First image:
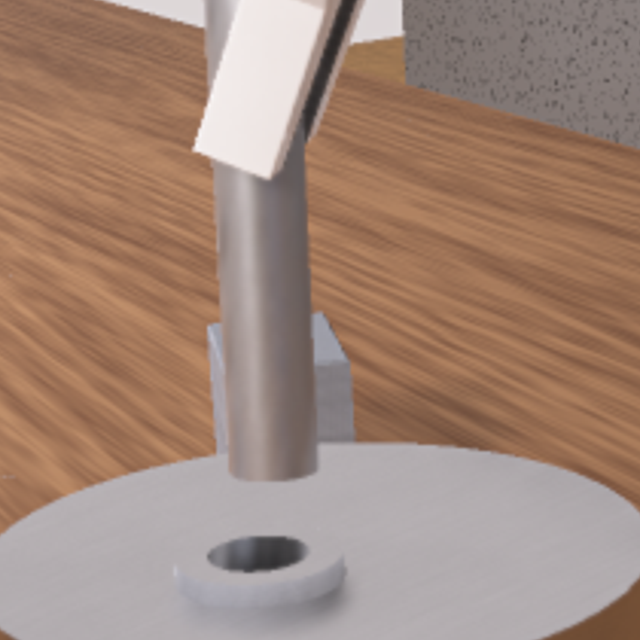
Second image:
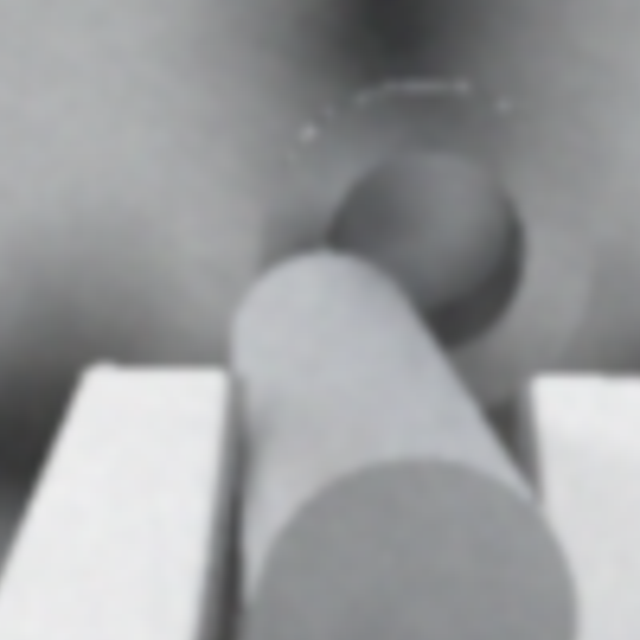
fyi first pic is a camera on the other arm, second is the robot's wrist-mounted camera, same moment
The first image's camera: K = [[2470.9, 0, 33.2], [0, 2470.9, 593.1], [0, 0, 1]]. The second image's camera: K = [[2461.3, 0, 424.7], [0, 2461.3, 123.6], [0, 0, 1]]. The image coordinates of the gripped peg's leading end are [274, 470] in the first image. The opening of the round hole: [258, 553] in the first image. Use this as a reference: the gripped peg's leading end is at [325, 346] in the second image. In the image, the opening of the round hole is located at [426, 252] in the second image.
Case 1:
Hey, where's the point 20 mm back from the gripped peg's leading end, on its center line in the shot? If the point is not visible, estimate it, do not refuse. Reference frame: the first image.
[265, 302]
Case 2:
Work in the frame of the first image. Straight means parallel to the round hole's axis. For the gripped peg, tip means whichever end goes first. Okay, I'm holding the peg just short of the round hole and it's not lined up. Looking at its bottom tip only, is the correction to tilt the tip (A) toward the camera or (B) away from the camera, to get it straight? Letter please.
B
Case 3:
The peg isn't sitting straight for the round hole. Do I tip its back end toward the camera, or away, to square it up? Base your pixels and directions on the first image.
Toward
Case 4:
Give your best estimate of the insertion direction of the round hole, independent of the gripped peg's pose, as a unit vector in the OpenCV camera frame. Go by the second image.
[-0.01, -0.05, 1.00]
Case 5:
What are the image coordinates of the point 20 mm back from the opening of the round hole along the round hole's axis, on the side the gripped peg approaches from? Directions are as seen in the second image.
[432, 289]
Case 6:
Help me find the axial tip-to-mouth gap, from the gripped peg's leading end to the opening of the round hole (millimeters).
13
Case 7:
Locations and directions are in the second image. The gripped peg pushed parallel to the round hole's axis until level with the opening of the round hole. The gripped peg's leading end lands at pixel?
[330, 317]
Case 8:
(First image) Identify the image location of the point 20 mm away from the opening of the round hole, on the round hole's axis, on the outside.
[246, 397]
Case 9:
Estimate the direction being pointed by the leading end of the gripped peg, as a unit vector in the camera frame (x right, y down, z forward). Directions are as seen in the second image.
[-0.09, -0.05, 0.99]
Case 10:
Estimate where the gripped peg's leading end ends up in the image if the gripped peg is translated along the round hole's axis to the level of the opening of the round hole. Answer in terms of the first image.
[281, 571]
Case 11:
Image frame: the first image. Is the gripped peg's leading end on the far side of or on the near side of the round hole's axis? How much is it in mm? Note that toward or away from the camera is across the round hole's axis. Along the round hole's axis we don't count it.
7 mm to the near side
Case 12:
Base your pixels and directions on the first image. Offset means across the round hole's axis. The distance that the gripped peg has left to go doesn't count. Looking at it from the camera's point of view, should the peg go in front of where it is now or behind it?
behind
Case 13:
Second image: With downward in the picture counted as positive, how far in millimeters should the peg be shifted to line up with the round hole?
-4 mm
